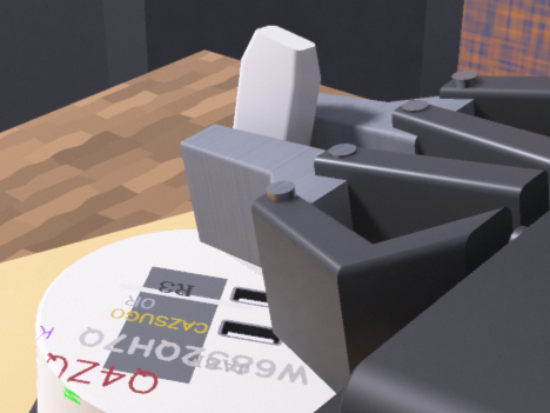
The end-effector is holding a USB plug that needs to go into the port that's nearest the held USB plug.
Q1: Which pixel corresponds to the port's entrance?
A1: (251, 332)
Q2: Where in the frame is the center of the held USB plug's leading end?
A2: (253, 263)
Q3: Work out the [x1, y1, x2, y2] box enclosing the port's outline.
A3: [220, 321, 282, 344]
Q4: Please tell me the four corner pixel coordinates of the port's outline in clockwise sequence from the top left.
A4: (224, 321), (282, 330), (278, 344), (220, 334)
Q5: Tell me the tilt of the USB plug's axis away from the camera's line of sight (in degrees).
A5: 56 degrees
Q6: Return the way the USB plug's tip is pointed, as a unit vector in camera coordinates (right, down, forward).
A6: [-0.12, 0.84, 0.53]
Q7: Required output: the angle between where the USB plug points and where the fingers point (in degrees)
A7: 76 degrees
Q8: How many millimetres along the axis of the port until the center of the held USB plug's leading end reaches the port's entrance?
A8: 17 mm
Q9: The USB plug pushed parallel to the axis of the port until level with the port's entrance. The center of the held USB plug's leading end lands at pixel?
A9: (246, 330)
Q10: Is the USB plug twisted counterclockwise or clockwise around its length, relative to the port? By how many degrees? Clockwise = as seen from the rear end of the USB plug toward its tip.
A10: clockwise, 33 degrees
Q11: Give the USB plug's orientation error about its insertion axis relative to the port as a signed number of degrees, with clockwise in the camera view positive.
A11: 33°
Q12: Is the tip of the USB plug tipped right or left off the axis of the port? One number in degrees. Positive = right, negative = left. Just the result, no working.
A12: -2
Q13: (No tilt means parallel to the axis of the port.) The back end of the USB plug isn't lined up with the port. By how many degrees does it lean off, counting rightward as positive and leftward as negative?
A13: +2°
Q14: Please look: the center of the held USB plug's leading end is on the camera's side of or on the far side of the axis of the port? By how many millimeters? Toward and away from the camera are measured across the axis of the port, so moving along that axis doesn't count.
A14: 0 mm
